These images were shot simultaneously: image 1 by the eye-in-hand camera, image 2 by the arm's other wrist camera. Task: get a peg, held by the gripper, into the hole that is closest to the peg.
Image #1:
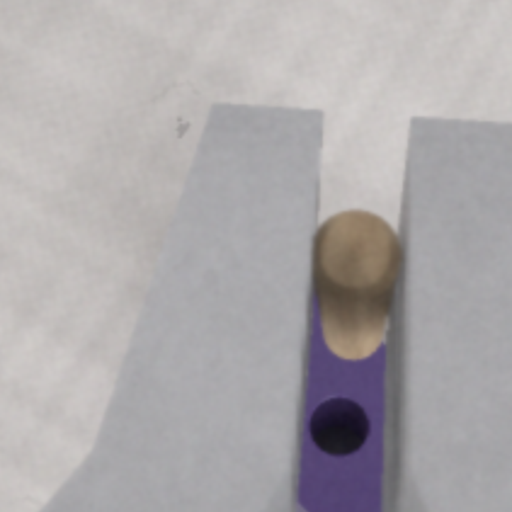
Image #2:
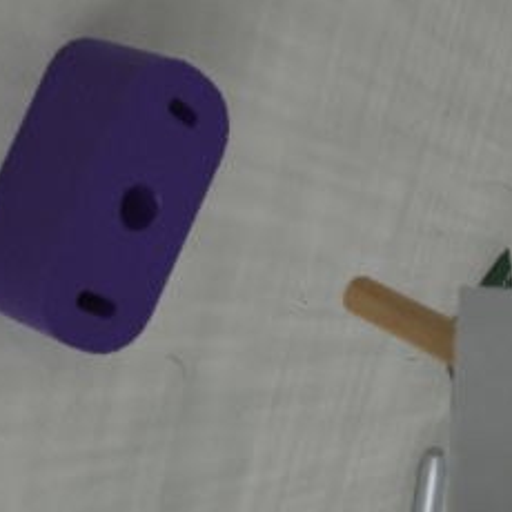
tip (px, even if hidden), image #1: (353, 330)
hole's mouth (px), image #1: (339, 425)
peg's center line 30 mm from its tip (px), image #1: (354, 278)
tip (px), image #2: (354, 292)
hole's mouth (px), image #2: (140, 208)
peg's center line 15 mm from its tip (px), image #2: (437, 334)
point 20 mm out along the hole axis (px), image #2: (239, 244)
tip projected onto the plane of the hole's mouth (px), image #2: (138, 213)
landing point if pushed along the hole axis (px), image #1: (344, 430)
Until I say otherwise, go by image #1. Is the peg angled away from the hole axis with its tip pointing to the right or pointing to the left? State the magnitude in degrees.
right, 1.4 degrees
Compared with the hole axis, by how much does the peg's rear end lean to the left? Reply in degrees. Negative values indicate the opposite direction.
1.4
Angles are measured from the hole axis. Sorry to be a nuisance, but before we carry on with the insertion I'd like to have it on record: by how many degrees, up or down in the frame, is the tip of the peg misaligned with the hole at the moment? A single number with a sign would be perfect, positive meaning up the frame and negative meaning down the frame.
+10.4°
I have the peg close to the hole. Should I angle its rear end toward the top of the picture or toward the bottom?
Top
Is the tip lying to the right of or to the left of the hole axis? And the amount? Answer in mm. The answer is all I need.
right, 0.6 mm
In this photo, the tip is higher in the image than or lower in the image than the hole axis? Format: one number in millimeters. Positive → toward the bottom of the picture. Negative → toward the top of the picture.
0.5
